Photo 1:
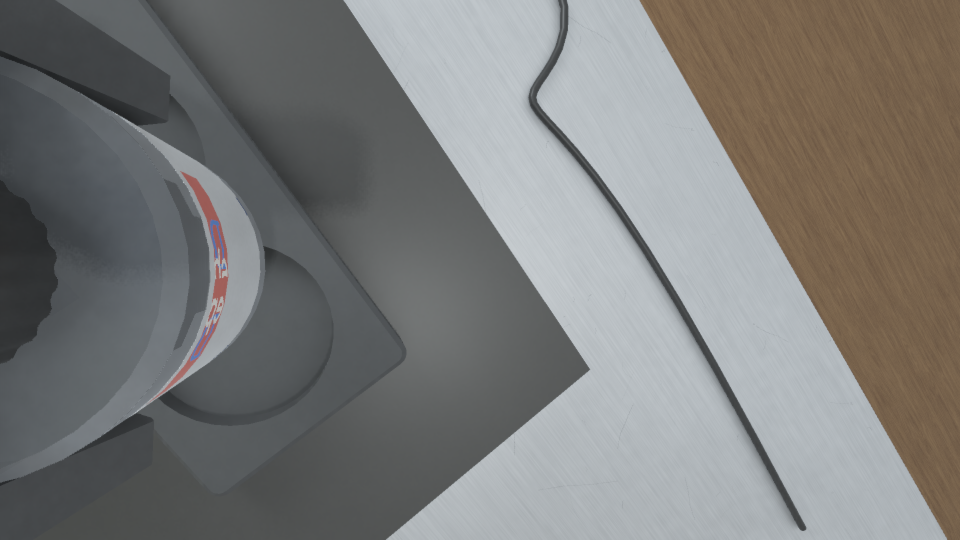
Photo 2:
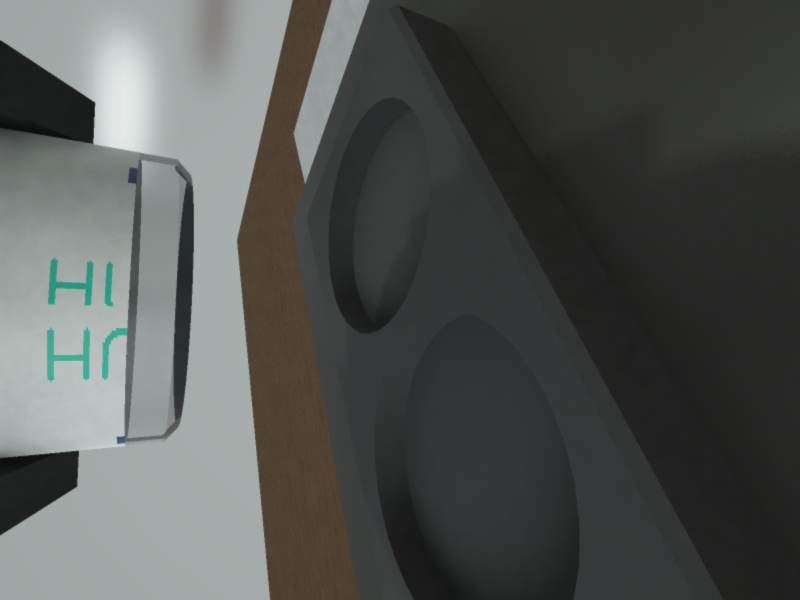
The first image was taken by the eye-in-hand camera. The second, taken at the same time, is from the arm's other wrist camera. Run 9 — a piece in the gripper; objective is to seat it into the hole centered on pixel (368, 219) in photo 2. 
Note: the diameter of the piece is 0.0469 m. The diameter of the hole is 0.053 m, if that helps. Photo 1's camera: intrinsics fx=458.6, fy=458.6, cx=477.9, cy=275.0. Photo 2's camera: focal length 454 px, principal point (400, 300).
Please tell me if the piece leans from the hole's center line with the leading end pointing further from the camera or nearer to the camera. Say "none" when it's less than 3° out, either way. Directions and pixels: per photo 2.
none
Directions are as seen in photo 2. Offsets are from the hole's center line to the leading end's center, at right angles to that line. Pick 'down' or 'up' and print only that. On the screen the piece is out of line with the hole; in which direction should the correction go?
up
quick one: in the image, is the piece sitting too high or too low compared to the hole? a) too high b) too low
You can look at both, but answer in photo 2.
b
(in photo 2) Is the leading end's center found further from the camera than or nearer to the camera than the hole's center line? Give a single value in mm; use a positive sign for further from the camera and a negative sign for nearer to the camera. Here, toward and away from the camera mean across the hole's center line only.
-10.6
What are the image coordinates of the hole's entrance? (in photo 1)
(237, 334)
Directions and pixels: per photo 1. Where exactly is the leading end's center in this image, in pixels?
(140, 264)
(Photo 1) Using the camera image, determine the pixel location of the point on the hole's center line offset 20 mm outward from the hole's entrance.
(215, 347)
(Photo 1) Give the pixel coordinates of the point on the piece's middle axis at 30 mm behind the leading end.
(37, 268)
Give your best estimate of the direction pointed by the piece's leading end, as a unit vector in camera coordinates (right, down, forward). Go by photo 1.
[-0.25, -0.04, 0.97]
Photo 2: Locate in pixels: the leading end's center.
(181, 300)
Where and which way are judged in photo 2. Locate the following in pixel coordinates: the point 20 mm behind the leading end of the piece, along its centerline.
(36, 294)
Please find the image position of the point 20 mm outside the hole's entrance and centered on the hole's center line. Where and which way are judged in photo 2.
(281, 206)
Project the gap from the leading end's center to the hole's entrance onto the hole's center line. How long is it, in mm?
38.5 mm
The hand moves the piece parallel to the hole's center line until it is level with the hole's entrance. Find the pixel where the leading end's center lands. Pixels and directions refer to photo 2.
(380, 307)
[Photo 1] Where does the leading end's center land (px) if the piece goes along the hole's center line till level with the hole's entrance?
(204, 262)
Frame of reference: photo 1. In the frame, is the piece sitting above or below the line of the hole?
Above
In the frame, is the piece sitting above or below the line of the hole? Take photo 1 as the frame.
Above
